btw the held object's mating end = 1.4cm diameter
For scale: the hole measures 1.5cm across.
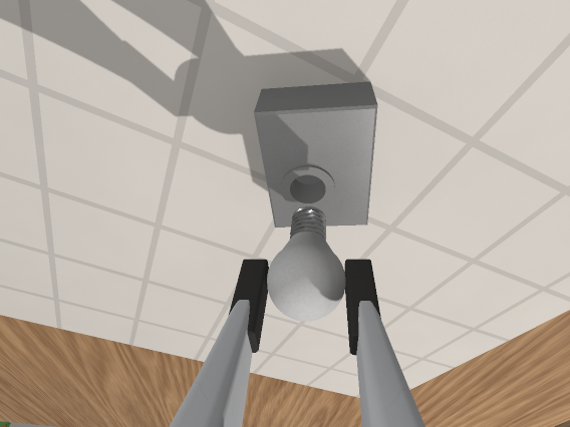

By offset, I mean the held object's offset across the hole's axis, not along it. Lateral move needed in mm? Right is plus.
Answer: -1 mm
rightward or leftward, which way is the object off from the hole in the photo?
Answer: rightward
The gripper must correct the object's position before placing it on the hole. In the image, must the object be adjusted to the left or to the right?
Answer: To the left
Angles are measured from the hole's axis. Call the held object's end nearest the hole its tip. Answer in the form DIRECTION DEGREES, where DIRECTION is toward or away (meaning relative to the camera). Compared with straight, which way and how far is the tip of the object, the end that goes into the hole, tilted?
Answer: toward 2.1
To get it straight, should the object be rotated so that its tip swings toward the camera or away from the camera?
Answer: Away from the camera
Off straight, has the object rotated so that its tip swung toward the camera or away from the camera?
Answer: Toward the camera
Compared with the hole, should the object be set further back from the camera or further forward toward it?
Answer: Further forward
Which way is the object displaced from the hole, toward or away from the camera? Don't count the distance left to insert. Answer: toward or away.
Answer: away
